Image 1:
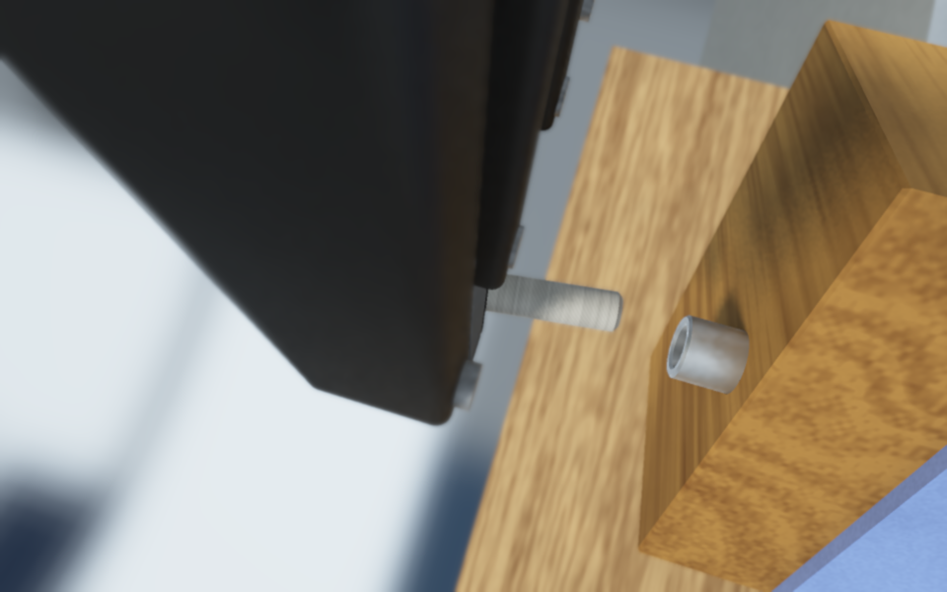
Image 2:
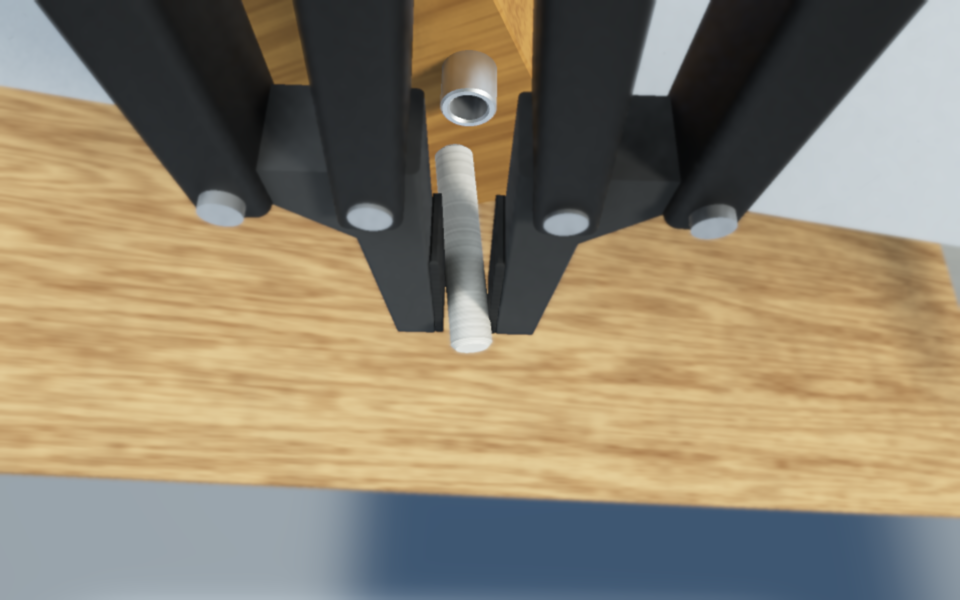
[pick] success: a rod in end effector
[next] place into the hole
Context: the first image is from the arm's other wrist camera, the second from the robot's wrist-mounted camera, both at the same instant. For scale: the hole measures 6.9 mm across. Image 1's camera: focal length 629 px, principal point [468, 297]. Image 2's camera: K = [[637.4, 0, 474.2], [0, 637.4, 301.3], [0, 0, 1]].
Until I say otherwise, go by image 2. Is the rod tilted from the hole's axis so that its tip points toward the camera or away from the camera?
toward

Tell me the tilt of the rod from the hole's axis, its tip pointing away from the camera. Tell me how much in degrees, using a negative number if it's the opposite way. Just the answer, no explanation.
-2

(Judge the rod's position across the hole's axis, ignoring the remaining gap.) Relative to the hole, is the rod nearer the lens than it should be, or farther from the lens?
Nearer

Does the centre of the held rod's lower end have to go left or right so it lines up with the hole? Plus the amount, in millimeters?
right, 2.4 mm

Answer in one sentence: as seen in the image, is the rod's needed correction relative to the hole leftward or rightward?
Its needed correction is rightward.

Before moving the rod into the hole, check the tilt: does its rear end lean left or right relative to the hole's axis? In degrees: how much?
right, 6 deg

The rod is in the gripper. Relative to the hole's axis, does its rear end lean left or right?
right

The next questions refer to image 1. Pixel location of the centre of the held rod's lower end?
[619, 312]

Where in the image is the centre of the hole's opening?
[677, 345]

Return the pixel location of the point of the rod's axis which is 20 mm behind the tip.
[495, 292]

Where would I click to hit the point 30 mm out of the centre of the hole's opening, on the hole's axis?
[494, 292]

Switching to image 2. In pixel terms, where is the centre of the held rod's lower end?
[453, 152]

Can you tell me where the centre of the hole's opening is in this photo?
[468, 109]

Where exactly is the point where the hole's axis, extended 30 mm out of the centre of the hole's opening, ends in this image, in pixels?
[464, 257]

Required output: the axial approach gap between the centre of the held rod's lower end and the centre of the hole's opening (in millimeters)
10.0 mm

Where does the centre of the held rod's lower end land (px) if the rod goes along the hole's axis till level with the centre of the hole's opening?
[455, 106]

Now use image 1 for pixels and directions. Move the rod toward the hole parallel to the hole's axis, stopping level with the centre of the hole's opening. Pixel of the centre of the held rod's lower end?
[681, 330]

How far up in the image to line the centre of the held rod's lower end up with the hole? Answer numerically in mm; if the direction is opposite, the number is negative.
-2.5

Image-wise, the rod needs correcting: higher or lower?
Lower
